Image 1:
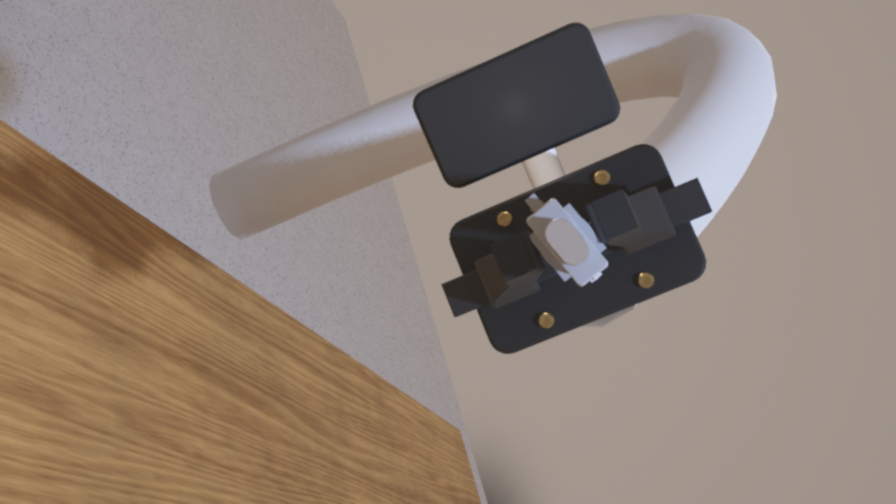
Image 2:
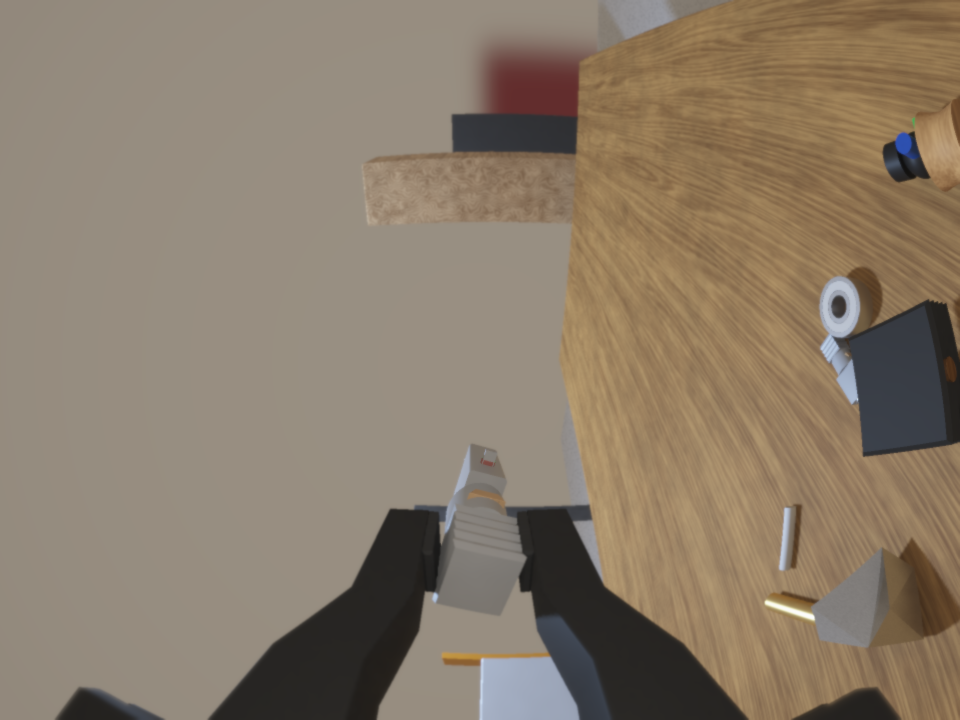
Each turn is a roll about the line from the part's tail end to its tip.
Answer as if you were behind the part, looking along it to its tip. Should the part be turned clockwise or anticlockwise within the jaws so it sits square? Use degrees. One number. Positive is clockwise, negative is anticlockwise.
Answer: -17
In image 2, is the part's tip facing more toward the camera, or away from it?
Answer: away
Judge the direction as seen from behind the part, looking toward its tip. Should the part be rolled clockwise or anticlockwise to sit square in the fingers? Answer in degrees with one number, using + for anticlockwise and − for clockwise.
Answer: 17
